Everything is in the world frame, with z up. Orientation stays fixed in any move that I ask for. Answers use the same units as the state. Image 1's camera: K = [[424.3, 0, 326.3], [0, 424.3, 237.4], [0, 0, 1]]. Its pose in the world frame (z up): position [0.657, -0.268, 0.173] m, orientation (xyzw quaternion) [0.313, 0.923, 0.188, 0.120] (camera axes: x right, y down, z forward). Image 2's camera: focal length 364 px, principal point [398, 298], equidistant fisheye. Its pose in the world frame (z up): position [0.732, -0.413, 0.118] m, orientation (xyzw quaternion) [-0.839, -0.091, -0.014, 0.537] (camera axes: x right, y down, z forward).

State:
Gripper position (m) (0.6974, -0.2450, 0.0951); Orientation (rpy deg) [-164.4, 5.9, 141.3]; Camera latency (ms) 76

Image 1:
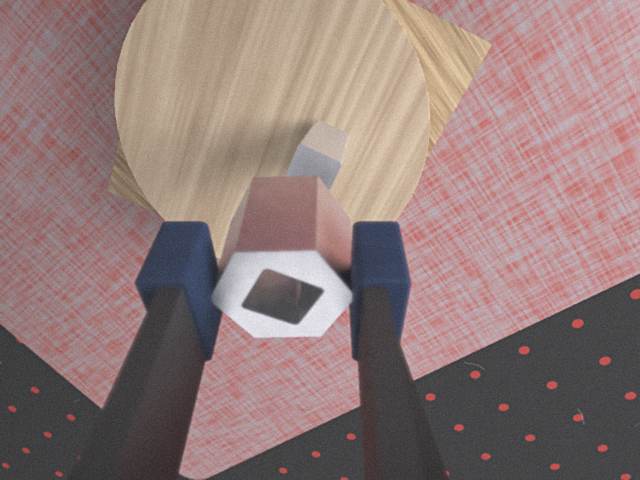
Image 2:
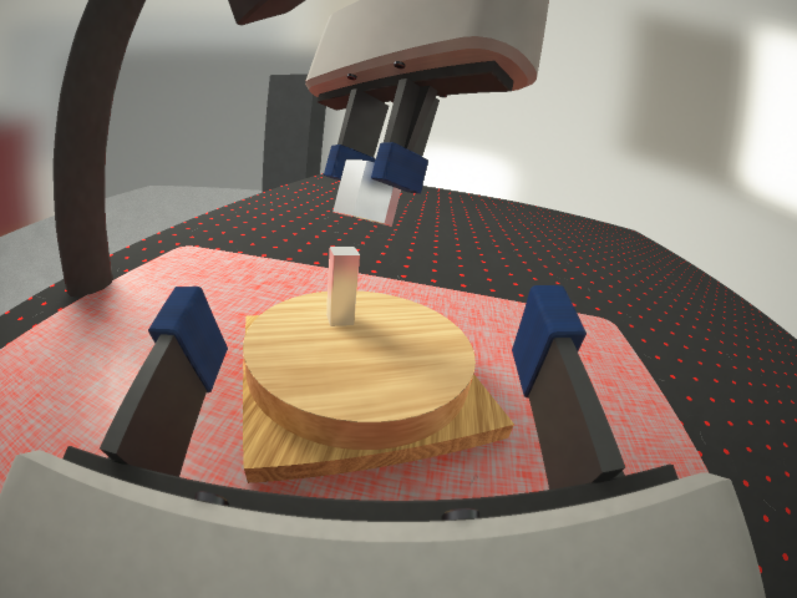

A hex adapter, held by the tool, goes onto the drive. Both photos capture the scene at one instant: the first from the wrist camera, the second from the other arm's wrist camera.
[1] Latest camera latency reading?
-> 76 ms
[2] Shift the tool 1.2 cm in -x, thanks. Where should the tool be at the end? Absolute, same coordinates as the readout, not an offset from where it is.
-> (0.6854, -0.2450, 0.0951)
